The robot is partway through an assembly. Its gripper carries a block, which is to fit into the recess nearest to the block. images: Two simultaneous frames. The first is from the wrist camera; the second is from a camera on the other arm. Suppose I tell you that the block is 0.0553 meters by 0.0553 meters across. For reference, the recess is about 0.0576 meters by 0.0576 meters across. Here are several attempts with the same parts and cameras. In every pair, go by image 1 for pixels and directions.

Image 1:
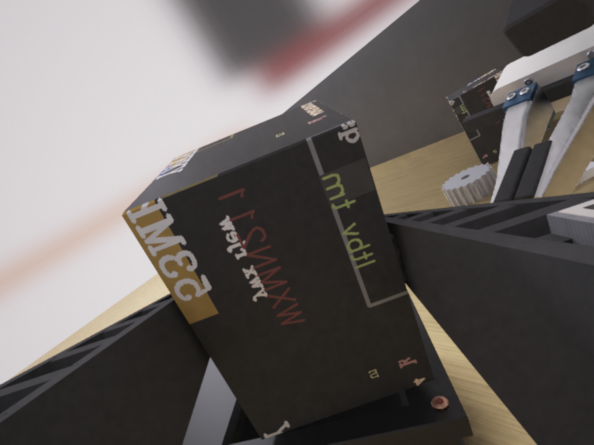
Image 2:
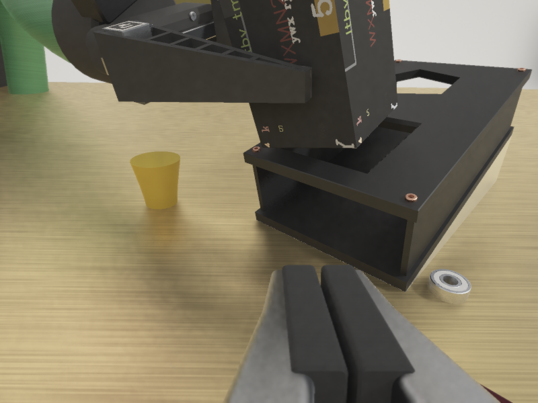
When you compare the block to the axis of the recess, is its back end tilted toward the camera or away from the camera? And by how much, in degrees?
toward, 10°
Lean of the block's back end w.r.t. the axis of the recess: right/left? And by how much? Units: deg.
left, 3°
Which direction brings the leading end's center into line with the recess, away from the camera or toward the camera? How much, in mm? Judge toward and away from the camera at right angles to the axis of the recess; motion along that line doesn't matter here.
away, 6 mm
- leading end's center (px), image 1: (330, 346)

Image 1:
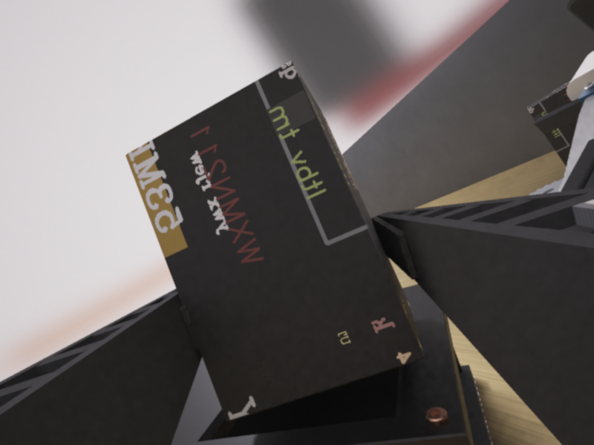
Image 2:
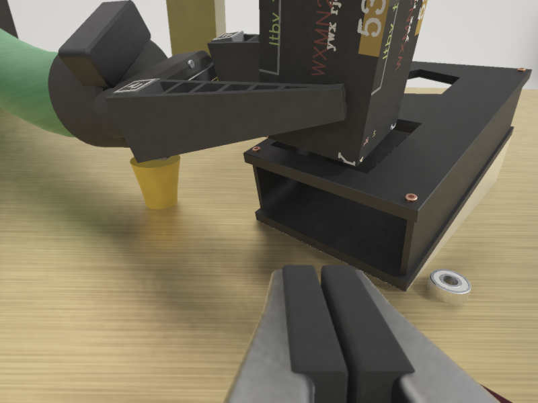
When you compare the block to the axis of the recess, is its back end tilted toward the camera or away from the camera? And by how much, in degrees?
away, 8°
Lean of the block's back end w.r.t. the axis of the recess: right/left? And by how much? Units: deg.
left, 2°
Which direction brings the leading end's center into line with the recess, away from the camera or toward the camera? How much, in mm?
away, 7 mm
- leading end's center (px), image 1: (334, 353)

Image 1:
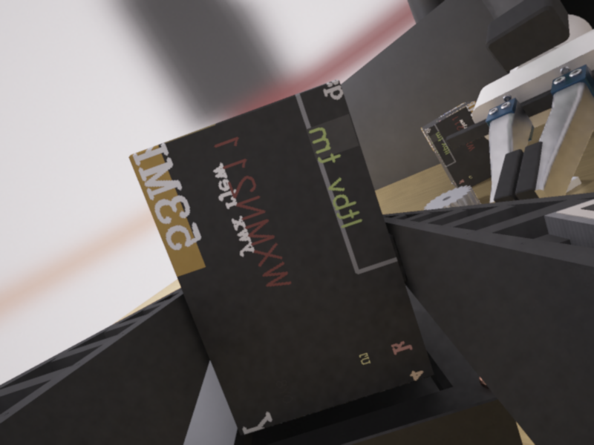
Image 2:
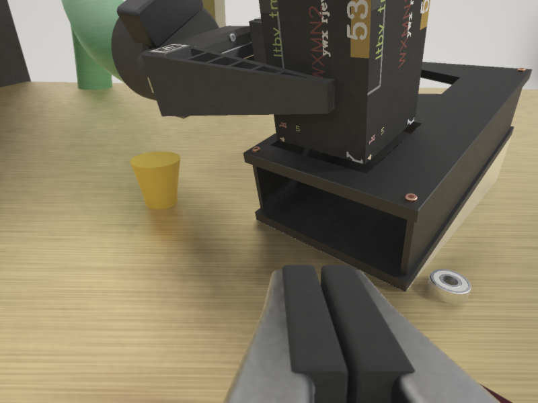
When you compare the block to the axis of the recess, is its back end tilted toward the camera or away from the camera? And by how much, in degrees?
0°
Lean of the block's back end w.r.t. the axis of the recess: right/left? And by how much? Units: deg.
0°
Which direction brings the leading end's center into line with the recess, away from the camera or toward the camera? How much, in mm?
0 mm
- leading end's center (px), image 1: (327, 355)

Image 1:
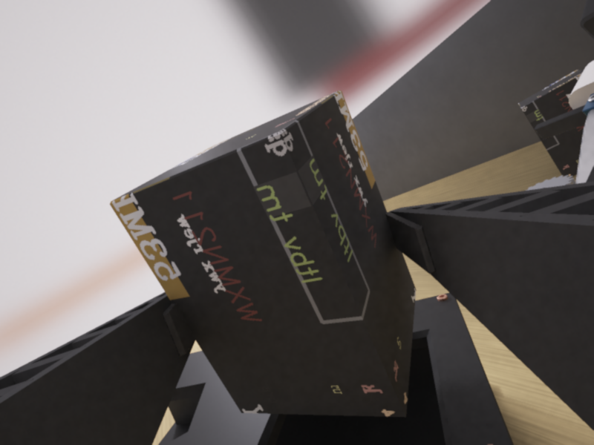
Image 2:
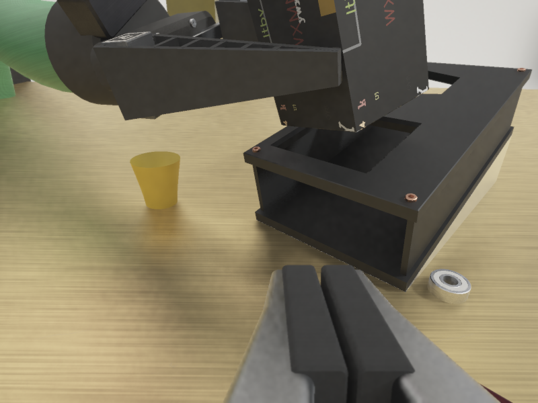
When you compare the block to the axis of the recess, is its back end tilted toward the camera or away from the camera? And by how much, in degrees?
toward, 11°
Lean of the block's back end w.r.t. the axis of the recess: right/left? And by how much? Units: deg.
left, 4°
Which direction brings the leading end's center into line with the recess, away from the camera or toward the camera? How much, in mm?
toward, 3 mm
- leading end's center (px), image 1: (335, 347)

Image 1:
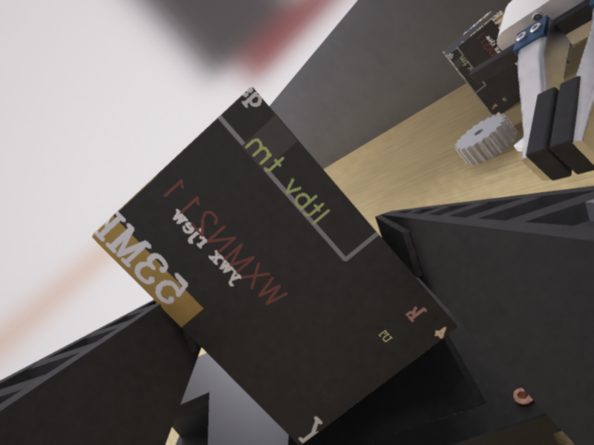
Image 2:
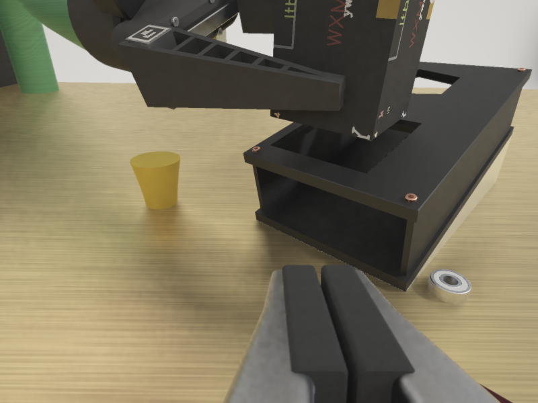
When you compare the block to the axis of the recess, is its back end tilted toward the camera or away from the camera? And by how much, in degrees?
away, 6°
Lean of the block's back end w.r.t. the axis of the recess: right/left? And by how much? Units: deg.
left, 10°
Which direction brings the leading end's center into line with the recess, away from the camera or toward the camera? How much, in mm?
away, 2 mm
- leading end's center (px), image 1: (358, 338)
